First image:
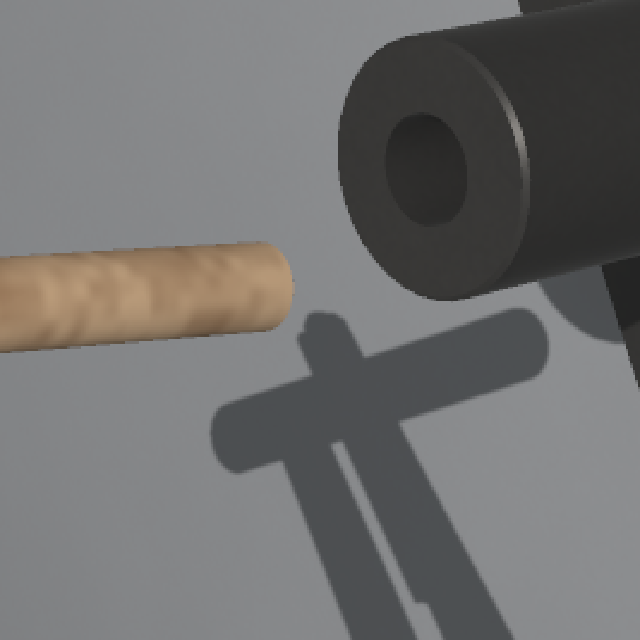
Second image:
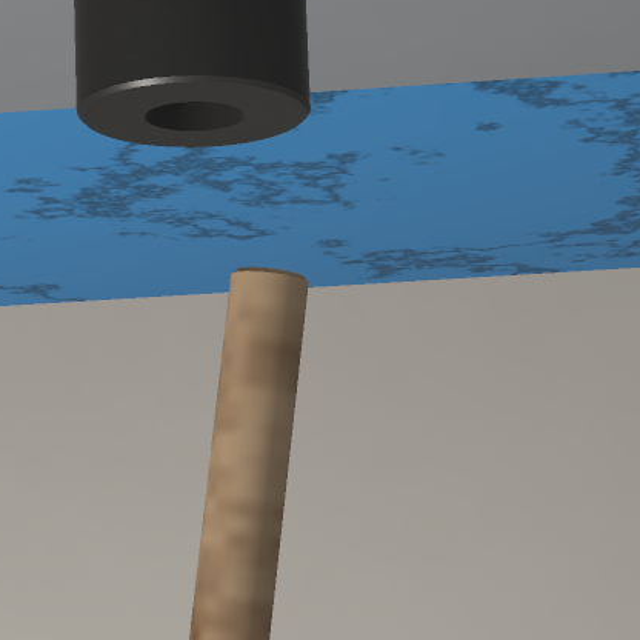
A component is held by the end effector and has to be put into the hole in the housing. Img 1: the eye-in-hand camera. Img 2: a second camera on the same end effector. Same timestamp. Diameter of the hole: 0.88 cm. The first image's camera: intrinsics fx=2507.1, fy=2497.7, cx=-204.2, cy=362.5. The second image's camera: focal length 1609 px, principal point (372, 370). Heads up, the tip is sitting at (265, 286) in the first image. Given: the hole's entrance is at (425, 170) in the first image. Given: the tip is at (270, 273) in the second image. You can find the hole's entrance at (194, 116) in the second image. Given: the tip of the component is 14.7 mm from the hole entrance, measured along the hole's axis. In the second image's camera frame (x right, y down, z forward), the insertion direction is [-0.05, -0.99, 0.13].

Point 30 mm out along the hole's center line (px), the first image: (103, 240)
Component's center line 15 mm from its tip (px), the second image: (250, 449)
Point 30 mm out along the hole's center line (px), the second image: (205, 458)
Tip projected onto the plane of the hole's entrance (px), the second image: (264, 106)
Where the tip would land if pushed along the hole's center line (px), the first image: (415, 250)
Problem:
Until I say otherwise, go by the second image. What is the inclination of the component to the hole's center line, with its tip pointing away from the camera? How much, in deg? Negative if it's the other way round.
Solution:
-2
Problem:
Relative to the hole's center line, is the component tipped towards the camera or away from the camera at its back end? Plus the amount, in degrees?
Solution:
2° away
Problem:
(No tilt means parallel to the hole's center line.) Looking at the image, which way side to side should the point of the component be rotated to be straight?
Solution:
Left
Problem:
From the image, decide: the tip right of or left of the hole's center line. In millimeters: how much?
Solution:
6 mm right
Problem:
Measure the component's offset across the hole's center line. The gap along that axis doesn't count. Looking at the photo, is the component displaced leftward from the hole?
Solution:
No
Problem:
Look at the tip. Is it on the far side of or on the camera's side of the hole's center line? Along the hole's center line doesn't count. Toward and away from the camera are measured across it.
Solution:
Camera's side
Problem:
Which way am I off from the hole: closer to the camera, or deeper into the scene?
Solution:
Closer to the camera.
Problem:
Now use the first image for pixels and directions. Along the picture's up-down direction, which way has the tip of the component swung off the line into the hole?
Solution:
Downward
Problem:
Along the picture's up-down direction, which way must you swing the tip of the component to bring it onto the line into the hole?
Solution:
Upward
